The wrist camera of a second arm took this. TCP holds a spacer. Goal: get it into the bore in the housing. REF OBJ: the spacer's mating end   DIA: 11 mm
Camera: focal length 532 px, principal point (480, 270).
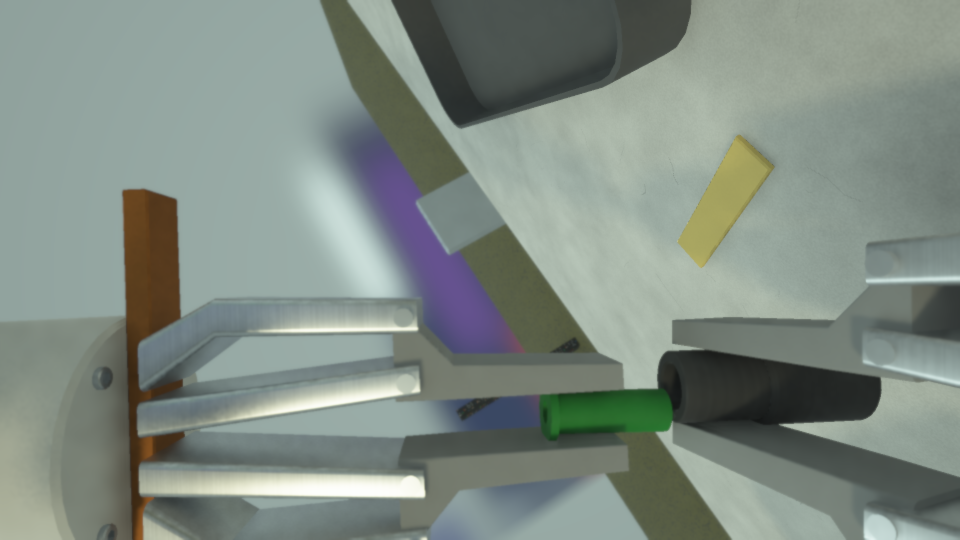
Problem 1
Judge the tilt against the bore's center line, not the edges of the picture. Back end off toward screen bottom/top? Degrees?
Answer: Toward screen top, 2°
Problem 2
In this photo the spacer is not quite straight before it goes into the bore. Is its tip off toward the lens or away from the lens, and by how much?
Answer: Away from the lens, 2°
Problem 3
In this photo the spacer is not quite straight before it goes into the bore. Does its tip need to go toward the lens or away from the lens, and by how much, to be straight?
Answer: Toward the lens, 2°
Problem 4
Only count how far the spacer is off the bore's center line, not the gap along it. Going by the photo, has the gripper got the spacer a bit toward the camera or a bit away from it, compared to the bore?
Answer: A bit away from the camera, 6 mm.
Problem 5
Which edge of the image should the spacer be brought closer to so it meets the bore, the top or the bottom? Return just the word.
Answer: top
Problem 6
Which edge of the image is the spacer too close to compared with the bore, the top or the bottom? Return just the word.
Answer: bottom
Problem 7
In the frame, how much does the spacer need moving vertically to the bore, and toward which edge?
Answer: 6 mm, toward the top edge
